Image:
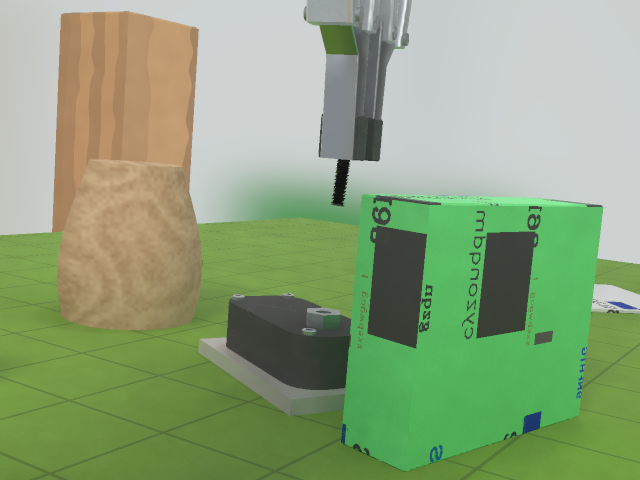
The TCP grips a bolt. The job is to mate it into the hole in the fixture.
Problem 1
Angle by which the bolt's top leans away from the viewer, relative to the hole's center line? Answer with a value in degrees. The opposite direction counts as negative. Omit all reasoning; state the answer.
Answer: 6
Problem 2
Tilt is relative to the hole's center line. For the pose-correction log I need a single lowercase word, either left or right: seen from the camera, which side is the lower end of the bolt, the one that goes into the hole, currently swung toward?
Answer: left
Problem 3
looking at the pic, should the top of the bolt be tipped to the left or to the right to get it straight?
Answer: left
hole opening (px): (323,311)
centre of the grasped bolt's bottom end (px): (337,205)
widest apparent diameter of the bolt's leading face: 14 px
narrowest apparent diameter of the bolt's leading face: 1 px
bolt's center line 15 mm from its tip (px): (343,162)
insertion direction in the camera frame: [-0.08, 0.99, 0.12]
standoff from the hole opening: 38.0 mm
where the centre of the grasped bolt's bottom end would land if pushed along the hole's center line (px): (328,313)
